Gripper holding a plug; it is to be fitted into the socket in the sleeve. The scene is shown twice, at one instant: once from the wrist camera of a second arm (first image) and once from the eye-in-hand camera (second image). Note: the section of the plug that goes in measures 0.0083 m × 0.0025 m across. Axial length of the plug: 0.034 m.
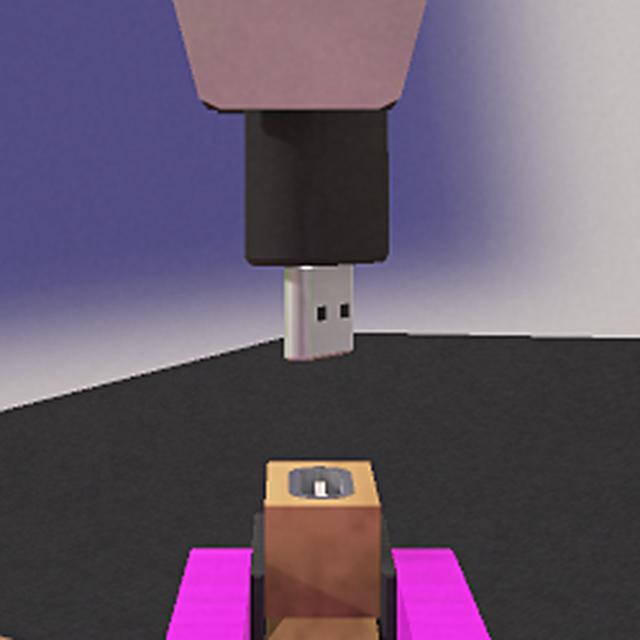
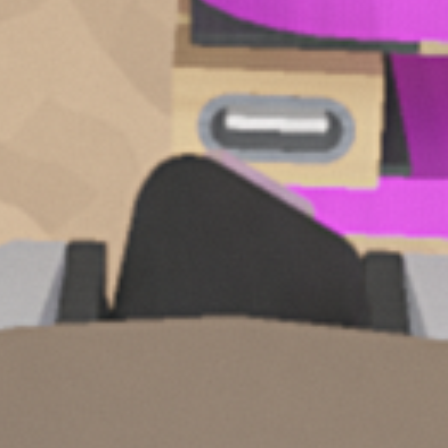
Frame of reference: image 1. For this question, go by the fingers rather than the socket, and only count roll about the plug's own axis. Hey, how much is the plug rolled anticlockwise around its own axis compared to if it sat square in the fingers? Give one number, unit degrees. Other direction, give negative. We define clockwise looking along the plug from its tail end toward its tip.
-30
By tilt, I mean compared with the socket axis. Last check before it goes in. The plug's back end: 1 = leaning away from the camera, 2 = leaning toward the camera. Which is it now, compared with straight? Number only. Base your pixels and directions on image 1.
1
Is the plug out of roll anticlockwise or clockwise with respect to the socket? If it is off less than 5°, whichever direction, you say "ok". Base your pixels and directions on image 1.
clockwise
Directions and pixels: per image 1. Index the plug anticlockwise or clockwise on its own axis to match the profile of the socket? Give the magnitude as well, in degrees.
30° anticlockwise
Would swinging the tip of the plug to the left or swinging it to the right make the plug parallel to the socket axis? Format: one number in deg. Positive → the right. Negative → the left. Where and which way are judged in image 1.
0
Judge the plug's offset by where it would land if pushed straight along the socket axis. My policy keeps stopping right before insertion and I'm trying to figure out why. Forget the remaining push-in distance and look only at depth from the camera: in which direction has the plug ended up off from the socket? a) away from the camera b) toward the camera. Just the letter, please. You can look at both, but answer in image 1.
a
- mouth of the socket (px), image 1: (320, 482)
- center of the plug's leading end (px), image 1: (319, 355)
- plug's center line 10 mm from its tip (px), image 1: (319, 224)
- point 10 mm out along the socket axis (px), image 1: (320, 349)
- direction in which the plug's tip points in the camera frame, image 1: [0.00, 1.00, -0.07]
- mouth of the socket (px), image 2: (276, 129)
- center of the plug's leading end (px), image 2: (256, 188)
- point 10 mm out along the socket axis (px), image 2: (277, 192)
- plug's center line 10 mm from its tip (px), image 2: (248, 259)
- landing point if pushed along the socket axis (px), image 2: (256, 129)
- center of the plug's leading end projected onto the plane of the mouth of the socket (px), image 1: (319, 478)
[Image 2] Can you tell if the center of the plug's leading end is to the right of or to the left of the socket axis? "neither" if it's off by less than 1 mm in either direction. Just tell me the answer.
left
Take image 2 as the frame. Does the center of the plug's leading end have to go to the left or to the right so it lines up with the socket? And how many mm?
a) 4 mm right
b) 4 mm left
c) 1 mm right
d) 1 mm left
c
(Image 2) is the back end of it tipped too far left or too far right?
left
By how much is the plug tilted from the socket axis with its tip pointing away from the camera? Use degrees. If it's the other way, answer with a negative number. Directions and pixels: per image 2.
0
